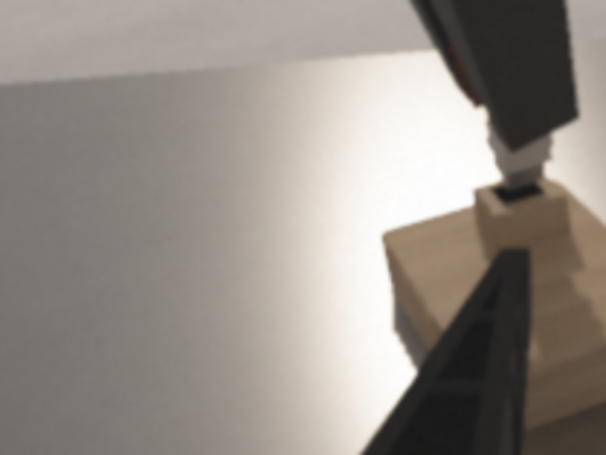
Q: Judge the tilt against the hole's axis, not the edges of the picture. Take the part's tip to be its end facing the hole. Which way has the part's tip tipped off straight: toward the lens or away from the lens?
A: Away from the lens, by 21°.
